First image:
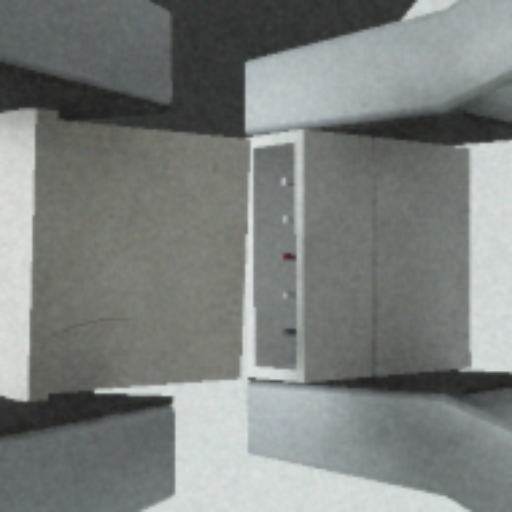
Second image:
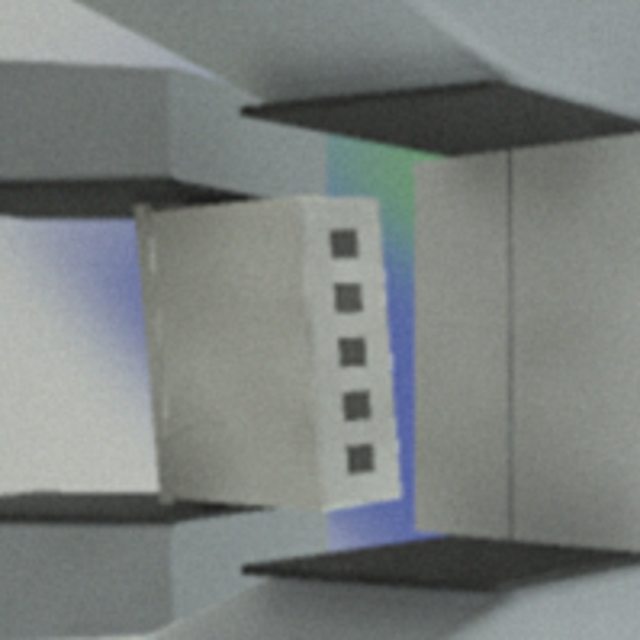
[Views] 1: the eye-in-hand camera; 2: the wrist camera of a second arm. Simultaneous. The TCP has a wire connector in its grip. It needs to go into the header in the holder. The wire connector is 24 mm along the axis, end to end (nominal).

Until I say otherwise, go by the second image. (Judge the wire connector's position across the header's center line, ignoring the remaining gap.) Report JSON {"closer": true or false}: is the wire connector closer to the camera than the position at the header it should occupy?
{"closer": true}
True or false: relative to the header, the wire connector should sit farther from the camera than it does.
True
